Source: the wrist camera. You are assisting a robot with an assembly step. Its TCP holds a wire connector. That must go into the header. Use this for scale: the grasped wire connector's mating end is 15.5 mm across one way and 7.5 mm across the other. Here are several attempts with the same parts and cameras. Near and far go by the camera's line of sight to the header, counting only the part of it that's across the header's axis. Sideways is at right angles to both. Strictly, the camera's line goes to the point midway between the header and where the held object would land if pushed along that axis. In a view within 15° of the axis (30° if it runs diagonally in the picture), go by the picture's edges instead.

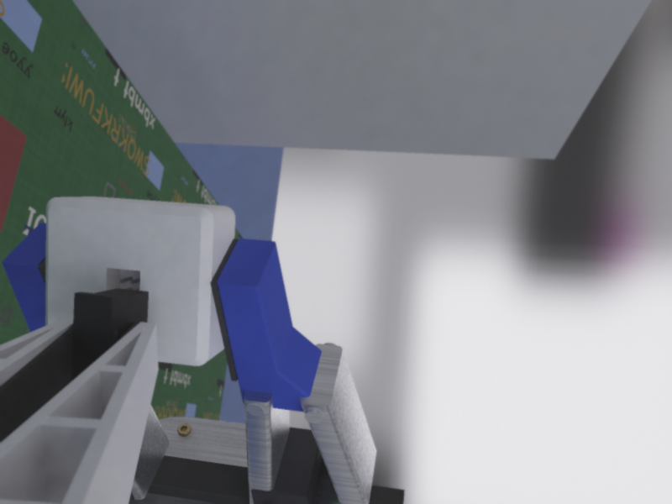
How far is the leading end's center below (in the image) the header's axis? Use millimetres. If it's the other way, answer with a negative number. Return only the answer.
+4.9
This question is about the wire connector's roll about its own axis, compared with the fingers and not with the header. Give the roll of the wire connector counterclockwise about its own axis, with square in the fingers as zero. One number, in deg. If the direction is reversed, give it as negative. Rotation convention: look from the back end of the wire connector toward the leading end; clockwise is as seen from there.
-1
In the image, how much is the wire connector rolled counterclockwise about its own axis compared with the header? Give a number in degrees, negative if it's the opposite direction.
0
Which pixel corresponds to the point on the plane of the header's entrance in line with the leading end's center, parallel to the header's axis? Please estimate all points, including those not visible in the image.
(139, 321)

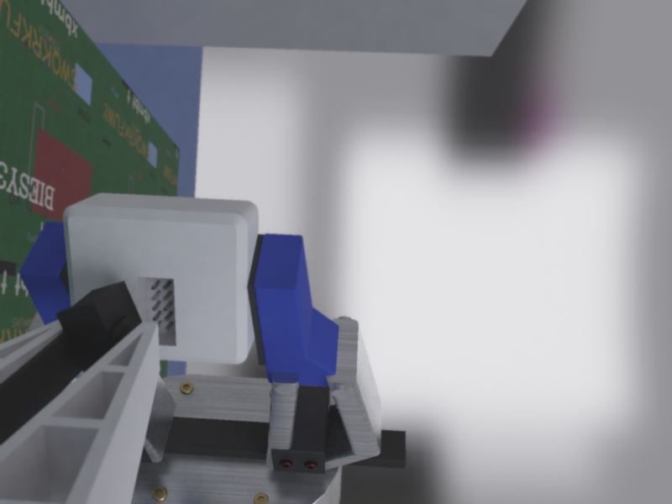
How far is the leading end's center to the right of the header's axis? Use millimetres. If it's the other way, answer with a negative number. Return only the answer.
-6.1
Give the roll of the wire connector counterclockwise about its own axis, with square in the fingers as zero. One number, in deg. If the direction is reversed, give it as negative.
+20
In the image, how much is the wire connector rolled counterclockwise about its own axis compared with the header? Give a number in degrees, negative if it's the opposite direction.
+20
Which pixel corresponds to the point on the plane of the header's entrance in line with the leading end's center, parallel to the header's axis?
(129, 310)

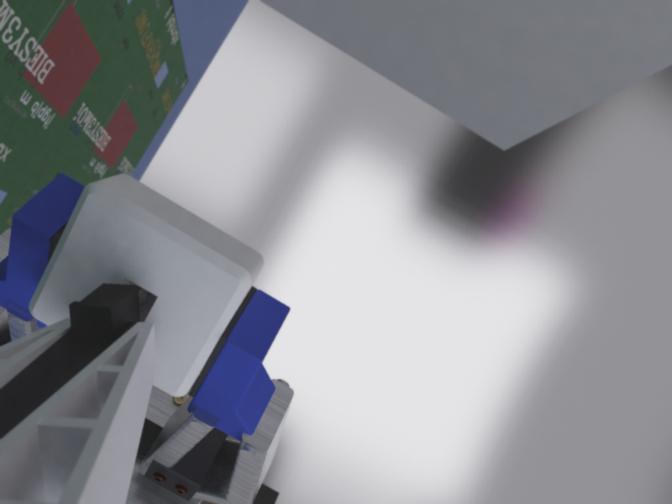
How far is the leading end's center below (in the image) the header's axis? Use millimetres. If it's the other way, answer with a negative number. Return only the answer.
-0.2
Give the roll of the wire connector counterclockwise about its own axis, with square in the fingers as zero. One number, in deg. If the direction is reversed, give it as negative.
0
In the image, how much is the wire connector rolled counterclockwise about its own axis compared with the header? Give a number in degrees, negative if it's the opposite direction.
+28
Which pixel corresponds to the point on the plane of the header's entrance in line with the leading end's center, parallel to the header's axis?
(124, 316)

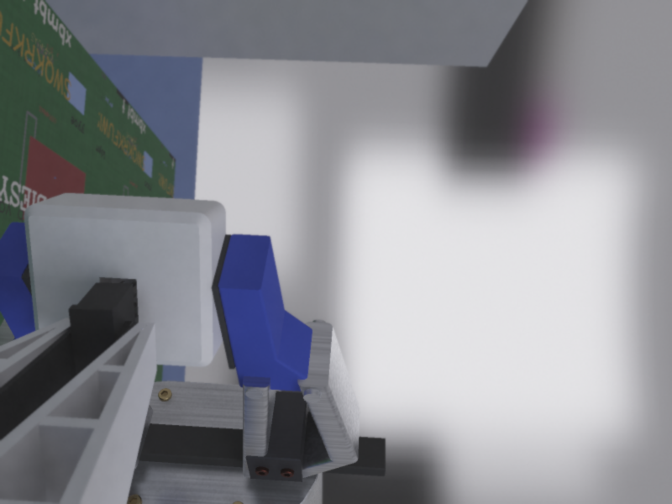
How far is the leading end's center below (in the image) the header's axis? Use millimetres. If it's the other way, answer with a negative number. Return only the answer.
0.0
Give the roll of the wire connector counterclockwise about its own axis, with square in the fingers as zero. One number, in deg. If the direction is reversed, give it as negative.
0
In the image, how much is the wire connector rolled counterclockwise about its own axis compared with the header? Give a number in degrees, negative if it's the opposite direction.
0
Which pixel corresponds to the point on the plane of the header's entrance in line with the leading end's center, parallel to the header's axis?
(119, 313)

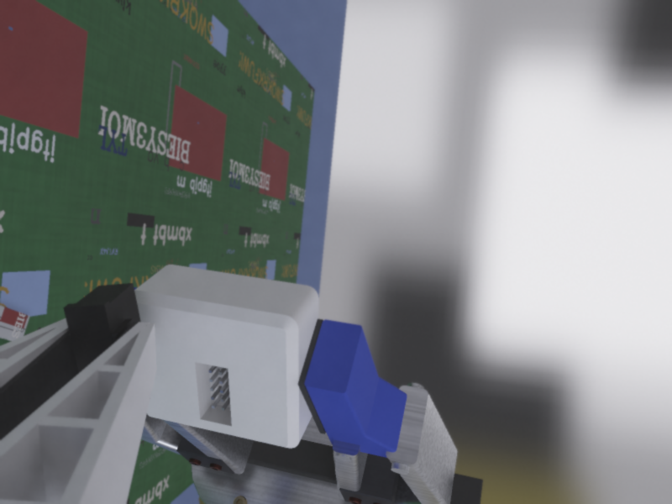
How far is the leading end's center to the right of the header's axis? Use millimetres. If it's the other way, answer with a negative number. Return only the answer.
-26.1
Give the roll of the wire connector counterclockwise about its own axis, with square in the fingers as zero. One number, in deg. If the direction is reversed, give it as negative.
+8
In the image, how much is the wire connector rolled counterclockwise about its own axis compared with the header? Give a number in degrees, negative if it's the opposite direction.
+8
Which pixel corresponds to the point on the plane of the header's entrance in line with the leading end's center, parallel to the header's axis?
(133, 309)

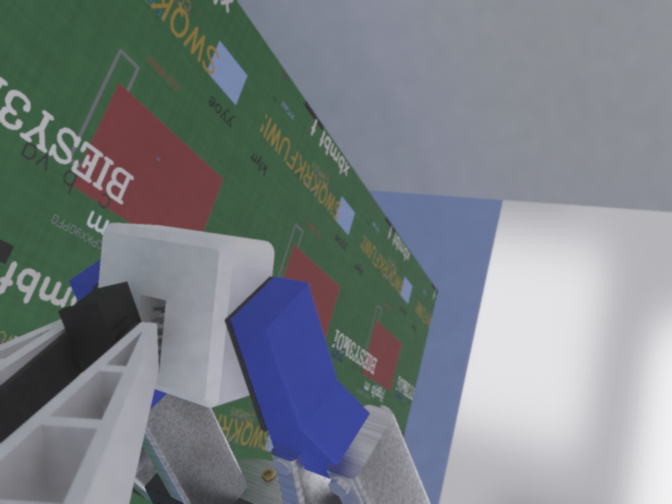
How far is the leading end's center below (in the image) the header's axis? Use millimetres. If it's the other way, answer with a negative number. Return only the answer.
-4.1
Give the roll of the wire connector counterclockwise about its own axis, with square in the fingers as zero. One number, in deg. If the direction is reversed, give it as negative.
+16
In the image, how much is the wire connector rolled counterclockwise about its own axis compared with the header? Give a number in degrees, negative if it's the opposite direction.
+16
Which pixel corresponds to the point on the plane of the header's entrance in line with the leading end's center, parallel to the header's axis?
(141, 315)

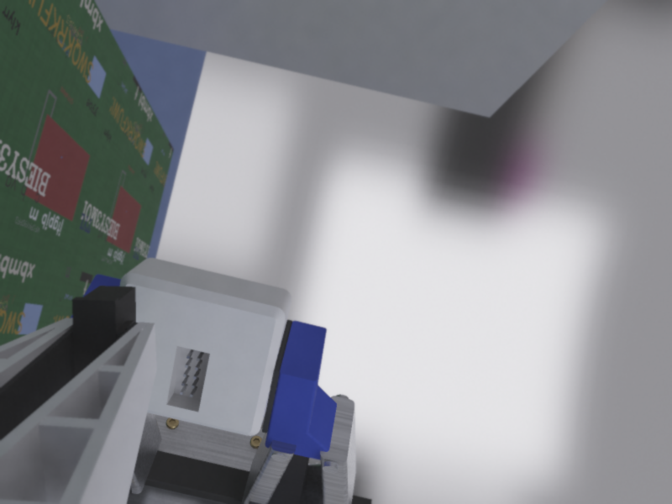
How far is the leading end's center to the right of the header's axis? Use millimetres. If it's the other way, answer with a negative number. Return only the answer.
-10.6
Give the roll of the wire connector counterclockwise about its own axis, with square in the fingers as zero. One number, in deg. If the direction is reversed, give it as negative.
0
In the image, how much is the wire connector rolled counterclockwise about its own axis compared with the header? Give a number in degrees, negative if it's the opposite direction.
+11
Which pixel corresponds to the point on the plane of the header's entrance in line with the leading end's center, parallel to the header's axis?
(138, 302)

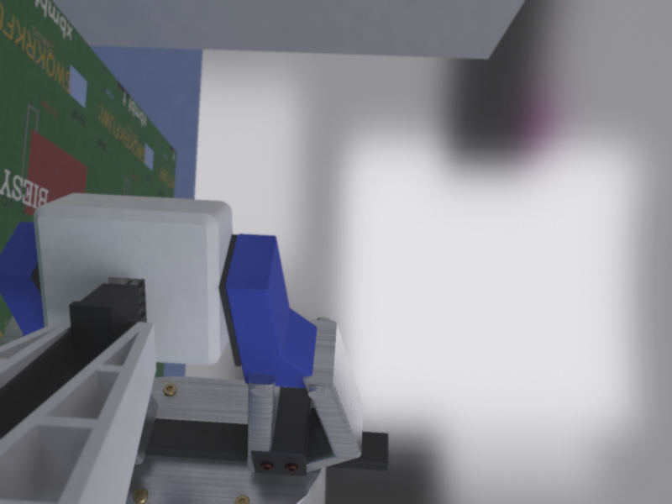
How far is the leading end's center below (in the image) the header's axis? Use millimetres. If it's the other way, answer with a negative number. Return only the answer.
0.0
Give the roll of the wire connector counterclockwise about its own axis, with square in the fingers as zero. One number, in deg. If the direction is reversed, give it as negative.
0
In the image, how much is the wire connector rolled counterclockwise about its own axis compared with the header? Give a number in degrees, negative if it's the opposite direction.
0
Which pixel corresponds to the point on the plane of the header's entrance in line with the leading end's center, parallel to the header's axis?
(128, 312)
